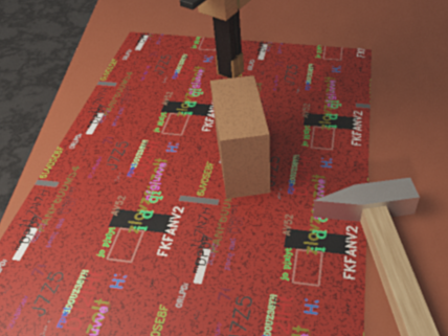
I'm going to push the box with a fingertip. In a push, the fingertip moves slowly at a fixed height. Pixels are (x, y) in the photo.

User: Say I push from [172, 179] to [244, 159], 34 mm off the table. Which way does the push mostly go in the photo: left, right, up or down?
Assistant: right

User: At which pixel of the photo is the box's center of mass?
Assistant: [240, 136]

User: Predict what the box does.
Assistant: It slides, and turns counterclockwise by about 30° (seen from above).
